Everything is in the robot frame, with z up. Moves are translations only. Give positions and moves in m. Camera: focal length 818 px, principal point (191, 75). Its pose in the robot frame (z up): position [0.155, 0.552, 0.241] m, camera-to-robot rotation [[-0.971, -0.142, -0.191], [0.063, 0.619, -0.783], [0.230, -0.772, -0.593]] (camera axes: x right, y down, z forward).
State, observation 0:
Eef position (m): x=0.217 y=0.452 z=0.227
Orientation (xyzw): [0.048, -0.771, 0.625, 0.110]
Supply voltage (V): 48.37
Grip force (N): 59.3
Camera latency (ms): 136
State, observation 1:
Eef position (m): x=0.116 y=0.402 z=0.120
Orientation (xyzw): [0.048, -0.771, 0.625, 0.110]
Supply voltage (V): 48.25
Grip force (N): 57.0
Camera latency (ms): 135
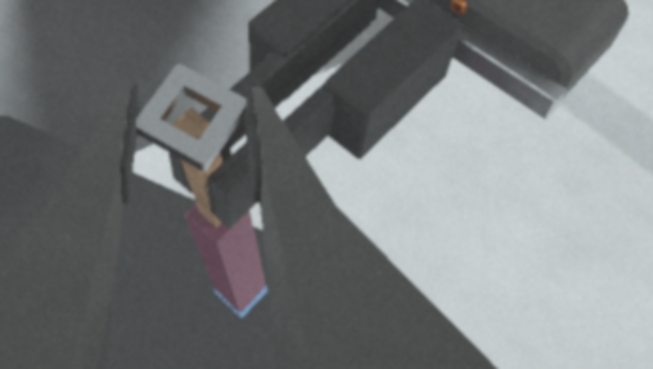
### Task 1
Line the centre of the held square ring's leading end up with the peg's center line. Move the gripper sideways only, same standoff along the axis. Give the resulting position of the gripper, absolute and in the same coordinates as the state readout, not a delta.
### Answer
x=0.117 y=0.400 z=0.120
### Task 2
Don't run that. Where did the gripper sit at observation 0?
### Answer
x=0.217 y=0.452 z=0.227
